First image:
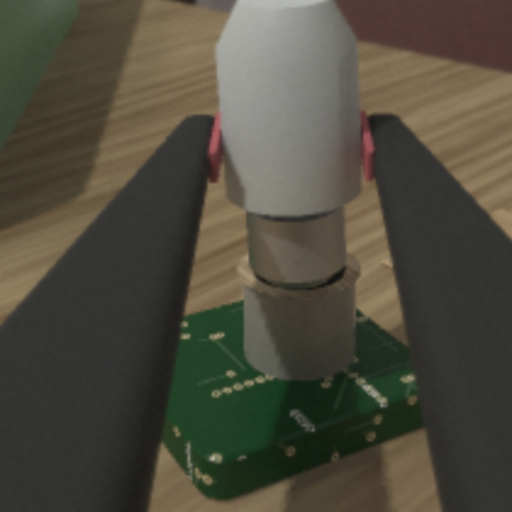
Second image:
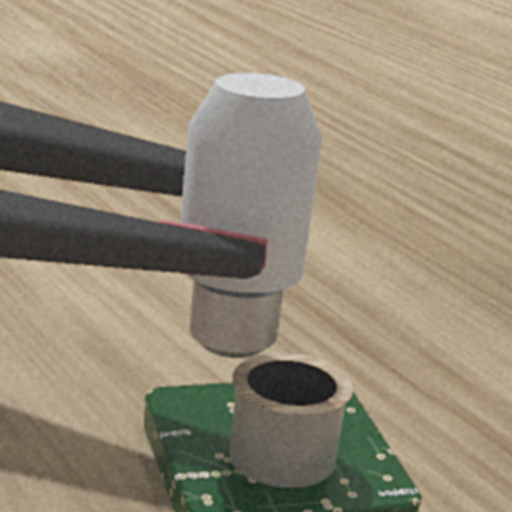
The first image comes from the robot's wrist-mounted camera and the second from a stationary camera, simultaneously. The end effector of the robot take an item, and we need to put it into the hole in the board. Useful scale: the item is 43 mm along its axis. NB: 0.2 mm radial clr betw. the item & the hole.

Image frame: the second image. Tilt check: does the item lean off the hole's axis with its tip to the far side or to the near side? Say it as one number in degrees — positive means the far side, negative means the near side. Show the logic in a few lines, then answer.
Tip at (231, 344)
30 mm back along its center line: (251, 170)
If it were straight, that would be at (248, 172)
The difference has a component of 2.7 px to the far side
At about 2.3 px/mm, that's 2.7 / 2.3 = 1.2 mm
Its top leans asin(1.2 / 30) = 2° that way, so its tip points to the near side
=> -2
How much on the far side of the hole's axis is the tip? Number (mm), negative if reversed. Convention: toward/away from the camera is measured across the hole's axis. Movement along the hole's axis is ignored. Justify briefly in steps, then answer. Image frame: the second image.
The second image: tip at (231, 344), hole at (292, 382)
The first image: tip at (298, 273), hole at (299, 268)
Let g be the gap along the axis, d the offset away from the second image's camera, and s the offset to the right in the second image
s ≈ -10.7 mm
In the second image it looks 5.1 mm out along the axis: 0.87 g + 0.5 d + 0.02 s = 5.1
In the first image it looks -0.1 mm across the axis (right is positive): -0.98 d - 0.19 s = -0.1
Solving: g = 4.9 mm, d = 2.2 mm
=> 2.2
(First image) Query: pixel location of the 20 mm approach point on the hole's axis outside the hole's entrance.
(298, 153)
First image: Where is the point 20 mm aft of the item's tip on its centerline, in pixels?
(291, 150)
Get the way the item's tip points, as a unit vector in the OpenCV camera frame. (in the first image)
[0.06, 0.96, 0.27]
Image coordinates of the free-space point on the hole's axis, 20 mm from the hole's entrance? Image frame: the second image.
(306, 273)
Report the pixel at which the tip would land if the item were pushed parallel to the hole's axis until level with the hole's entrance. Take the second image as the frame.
(229, 368)
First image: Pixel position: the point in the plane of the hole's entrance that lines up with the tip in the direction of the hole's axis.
(298, 301)
